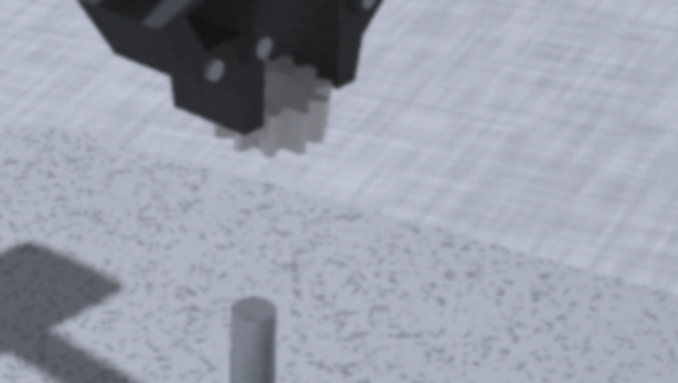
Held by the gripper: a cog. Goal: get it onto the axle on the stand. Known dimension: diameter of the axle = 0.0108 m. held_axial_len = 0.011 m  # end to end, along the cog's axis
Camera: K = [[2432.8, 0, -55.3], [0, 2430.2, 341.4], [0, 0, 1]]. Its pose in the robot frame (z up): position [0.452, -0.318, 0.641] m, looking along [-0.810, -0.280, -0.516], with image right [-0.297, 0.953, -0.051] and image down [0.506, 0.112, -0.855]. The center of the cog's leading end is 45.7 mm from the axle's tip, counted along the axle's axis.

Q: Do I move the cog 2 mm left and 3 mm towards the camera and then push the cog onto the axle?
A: Not yet. Swing the cog's tail end 3.7 degrees left and 6.3 degrees away from the camera, pivoting on its leading end. Then make that move, and guide it straight on.
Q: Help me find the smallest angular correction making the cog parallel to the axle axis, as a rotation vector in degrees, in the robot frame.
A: [5, -5, 0]
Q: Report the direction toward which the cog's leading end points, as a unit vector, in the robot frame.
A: [-0.10, -0.08, -0.99]
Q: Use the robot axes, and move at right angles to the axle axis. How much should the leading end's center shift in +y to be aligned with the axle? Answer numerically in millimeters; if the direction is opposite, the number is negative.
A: -2
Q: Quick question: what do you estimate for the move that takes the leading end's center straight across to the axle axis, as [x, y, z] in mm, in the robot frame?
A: [3.0, -2.0, 0.0]
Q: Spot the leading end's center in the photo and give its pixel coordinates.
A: (268, 125)
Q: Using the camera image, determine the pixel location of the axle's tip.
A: (253, 306)
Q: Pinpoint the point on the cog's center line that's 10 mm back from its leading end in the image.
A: (272, 87)
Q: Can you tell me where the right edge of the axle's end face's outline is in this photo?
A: (274, 307)
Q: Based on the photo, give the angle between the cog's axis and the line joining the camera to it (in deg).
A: 57.7 degrees
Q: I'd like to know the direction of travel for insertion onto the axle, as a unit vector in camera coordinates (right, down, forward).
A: [0.05, 0.86, 0.52]
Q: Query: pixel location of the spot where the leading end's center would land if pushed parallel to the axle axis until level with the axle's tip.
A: (264, 301)
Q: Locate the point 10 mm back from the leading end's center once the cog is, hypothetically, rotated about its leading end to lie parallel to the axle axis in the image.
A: (269, 84)
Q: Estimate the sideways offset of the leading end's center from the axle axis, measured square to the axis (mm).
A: 4 mm
